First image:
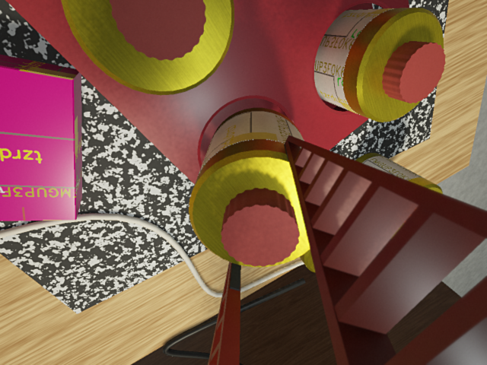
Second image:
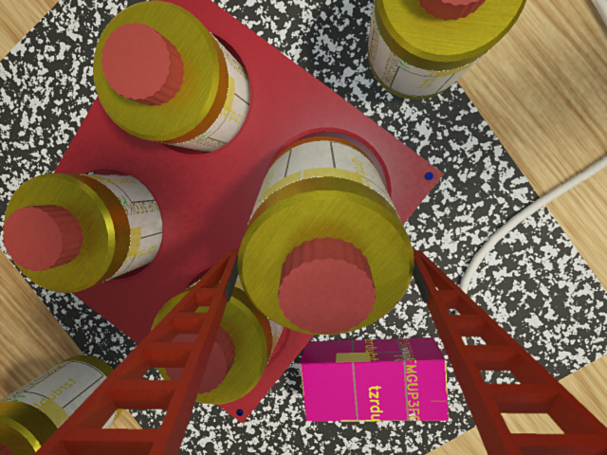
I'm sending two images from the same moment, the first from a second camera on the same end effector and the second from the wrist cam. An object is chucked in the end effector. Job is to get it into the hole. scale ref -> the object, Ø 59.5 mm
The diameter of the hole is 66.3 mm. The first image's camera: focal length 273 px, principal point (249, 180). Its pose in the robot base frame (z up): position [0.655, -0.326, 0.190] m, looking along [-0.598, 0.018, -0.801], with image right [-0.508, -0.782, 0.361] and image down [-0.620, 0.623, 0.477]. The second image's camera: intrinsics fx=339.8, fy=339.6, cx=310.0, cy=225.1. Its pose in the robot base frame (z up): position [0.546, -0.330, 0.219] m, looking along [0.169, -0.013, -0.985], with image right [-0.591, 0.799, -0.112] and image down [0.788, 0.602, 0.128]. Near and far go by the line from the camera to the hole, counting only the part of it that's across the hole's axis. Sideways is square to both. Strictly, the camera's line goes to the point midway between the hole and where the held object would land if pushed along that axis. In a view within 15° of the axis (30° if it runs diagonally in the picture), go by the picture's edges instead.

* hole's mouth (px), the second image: (325, 193)
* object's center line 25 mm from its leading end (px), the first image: (257, 171)
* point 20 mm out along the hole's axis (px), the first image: (261, 161)
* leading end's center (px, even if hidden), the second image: (321, 193)
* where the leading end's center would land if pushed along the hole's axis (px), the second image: (323, 192)
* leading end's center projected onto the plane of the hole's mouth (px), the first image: (251, 147)
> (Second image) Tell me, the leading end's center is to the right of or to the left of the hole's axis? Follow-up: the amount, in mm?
1.2 mm left
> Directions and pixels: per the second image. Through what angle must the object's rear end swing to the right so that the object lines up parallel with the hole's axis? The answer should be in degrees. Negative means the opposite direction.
-5
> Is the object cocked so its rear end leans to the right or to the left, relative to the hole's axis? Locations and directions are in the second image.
right
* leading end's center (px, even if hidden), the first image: (257, 153)
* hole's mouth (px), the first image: (249, 149)
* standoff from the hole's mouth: 10.5 mm
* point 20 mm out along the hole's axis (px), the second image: (322, 195)
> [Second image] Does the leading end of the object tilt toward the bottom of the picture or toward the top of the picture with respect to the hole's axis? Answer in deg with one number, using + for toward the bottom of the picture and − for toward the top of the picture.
-21
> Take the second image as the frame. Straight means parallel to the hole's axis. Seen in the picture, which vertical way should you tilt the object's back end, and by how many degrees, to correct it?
Up, 21°
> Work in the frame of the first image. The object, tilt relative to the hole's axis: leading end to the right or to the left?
right
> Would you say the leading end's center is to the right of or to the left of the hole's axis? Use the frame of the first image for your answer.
right
